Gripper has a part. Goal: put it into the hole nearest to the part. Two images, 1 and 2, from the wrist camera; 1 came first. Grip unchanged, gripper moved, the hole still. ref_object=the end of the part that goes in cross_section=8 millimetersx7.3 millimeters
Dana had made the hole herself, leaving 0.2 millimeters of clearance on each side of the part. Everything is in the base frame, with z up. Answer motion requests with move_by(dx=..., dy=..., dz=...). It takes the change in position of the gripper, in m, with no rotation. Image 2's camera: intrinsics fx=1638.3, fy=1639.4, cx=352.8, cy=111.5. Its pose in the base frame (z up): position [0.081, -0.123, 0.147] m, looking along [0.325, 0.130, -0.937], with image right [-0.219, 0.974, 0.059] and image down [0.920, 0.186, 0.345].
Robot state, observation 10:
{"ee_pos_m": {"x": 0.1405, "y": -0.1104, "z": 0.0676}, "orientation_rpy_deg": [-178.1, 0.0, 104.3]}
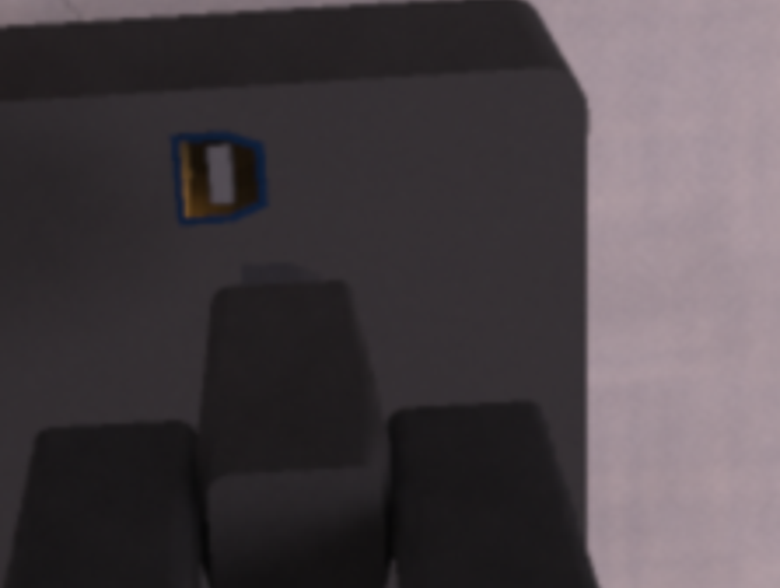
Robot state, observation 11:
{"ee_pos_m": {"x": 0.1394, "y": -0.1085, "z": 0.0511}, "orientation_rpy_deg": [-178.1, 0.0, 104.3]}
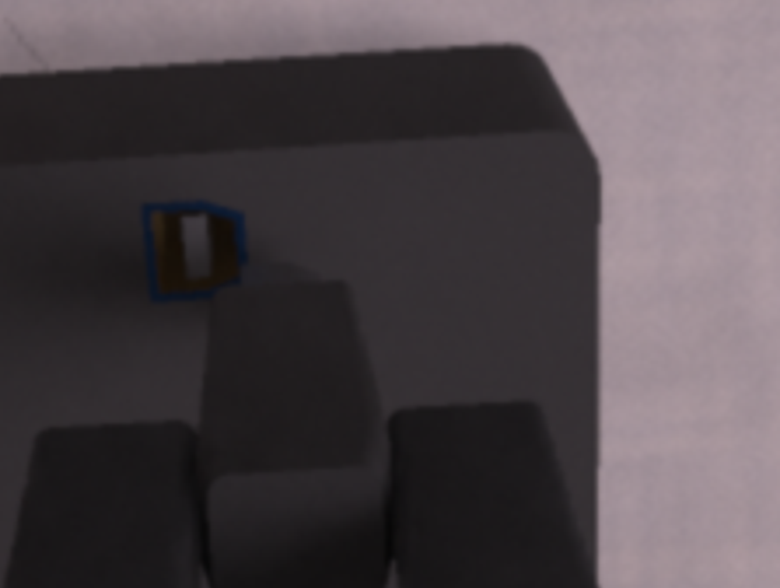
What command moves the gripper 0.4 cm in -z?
move_by(dx=0.0000, dy=0.0000, dz=-0.0040)
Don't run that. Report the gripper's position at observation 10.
{"x": 0.1405, "y": -0.1104, "z": 0.0676}
